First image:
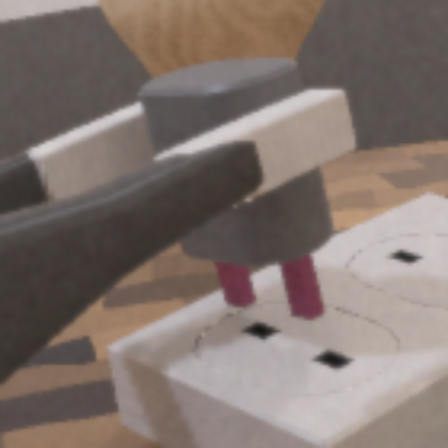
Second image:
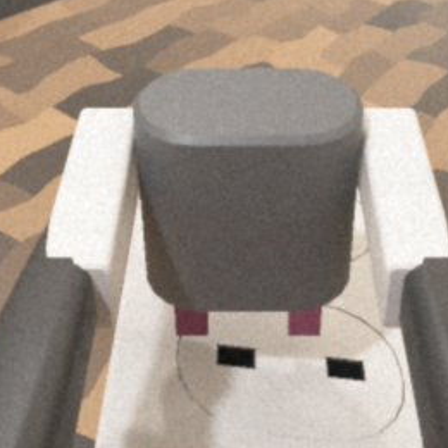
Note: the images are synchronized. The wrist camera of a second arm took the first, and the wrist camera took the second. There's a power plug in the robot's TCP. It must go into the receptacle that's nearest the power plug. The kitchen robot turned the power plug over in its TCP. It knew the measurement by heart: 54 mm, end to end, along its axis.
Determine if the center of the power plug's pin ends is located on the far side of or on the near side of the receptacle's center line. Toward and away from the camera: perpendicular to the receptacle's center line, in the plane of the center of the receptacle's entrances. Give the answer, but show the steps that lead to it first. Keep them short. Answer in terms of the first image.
The first image: tip at (274, 310), receptacle at (296, 344)
The second image: tip at (248, 330), receptacle at (291, 362)
Let g be the gap along the axis, d the offset away from the first image's camera, and s the offset to the right in the first image
s ≈ -3.9 mm
In the first image it looks 8.0 mm out along the axis: 0.88 g + 0.47 d = 8.0
In the second image it looks -9.8 mm across the axis (right is positive): -0.88 d + 0.48 s = -9.8
Solving: g = 4.3 mm, d = 9.0 mm
So: Far side

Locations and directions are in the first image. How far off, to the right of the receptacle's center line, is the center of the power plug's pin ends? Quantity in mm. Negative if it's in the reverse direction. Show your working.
Tip at (274, 310), receptacle at (296, 344)
Gap along the axis ≈ 4.3 mm
Pushed straight in, it lands at (276, 327)
Its miss has a component of 18.2 px left
Scale that way ≈ 4.62 px/mm
Offset = 18.2 / 4.62 = 3.9 mm
So: -3.9

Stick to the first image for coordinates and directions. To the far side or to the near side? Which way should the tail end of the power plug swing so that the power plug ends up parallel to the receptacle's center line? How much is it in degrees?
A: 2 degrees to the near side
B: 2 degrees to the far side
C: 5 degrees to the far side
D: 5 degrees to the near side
D

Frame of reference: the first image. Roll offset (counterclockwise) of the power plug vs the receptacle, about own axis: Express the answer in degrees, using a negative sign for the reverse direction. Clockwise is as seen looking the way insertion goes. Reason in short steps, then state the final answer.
Across its tip, its midline runs from (268, 313) to (281, 306)
Matched to the receptacle, that would run from (268, 313) to (281, 306)
So it's rolled about 0°
So: 0

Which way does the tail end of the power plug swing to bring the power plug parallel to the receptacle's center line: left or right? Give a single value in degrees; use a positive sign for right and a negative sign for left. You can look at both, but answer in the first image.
8

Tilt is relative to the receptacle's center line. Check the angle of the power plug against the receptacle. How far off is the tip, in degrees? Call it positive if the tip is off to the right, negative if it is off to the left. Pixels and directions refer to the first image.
+8°
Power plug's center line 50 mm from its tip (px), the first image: (219, 91)
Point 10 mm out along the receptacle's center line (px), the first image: (292, 302)
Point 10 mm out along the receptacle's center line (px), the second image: (300, 325)
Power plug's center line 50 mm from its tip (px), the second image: (248, 120)
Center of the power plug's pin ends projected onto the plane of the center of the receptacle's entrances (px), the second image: (244, 345)
